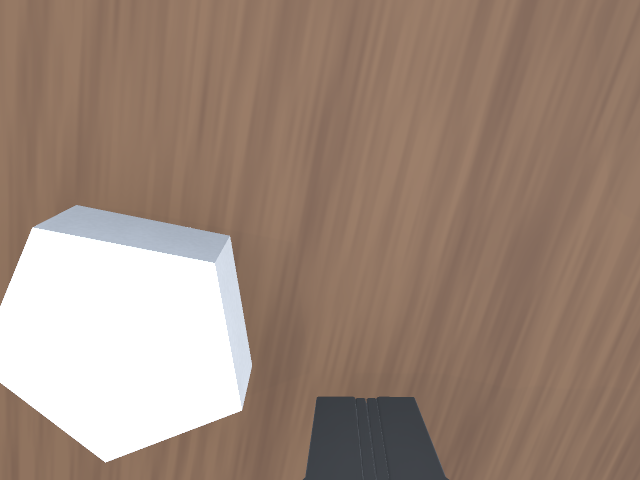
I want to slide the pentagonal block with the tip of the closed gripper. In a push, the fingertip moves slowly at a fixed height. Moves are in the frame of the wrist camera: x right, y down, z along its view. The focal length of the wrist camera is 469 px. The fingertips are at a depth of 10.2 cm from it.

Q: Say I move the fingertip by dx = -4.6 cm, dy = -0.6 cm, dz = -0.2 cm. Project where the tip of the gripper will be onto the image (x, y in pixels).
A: (149, 393)

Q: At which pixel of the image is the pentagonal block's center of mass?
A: (130, 330)

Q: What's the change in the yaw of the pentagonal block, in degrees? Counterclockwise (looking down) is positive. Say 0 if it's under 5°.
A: -37
